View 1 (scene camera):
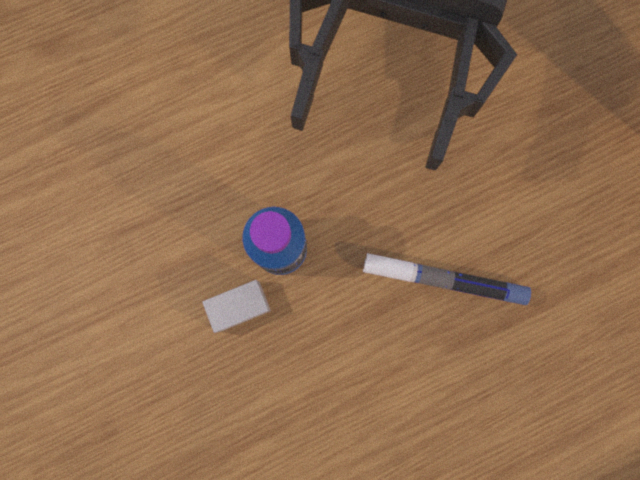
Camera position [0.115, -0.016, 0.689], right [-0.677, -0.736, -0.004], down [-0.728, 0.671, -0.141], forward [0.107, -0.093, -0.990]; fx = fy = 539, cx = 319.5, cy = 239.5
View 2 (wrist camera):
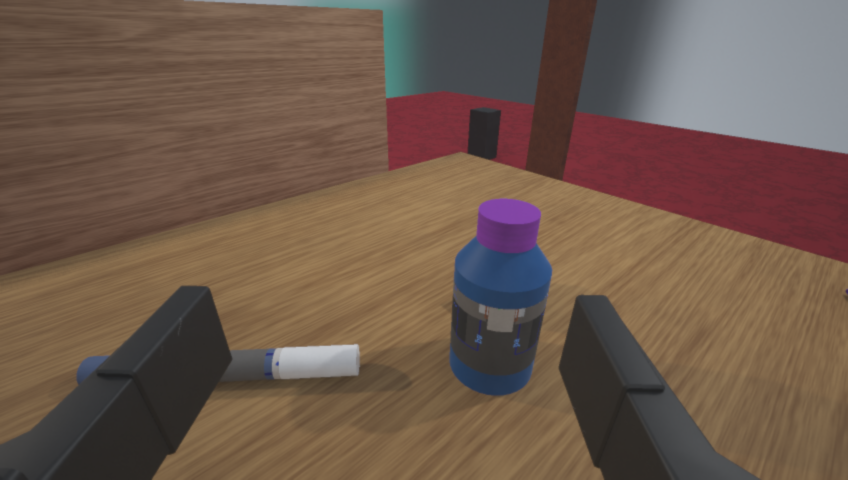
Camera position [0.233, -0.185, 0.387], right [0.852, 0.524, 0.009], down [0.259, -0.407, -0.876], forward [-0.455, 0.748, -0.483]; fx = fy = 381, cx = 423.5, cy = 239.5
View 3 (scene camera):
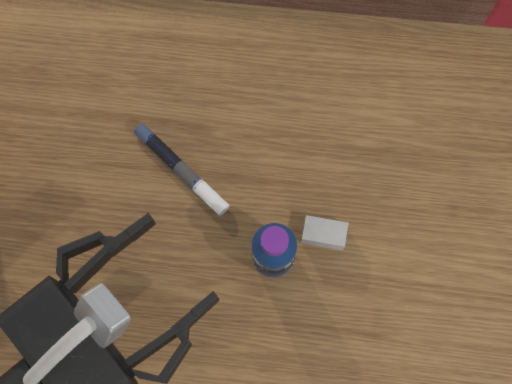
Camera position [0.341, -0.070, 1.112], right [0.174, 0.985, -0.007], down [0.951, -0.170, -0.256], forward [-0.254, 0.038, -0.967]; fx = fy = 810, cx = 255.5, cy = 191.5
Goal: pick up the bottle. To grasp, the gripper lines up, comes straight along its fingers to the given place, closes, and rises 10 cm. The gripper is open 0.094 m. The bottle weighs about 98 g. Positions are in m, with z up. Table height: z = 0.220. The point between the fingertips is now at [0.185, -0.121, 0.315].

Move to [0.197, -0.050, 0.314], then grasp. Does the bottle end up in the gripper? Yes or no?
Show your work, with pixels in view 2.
Open fingertips: [403, 237] and [639, 241]
Their height above the table: 0.094 m
Way in: clear.
Between the pads: nothing. They close 0.011 m short of it.
Answer: No

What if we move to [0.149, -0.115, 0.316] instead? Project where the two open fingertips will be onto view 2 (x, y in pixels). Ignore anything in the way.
[174, 274] and [458, 280]

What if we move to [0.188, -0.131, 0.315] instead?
[198, 350] and [571, 360]

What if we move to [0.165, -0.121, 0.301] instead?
[196, 338] and [493, 345]

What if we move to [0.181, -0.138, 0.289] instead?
[181, 425] and [518, 435]
